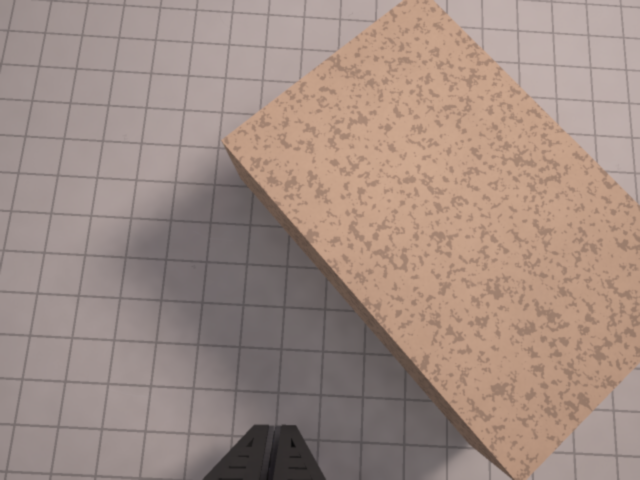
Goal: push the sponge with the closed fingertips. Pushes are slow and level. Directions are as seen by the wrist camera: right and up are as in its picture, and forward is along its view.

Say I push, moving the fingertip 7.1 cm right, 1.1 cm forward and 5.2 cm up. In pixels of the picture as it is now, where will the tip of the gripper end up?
[514, 243]

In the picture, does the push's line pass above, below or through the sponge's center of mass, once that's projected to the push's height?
Below it

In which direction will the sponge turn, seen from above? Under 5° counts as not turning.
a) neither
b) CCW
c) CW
b
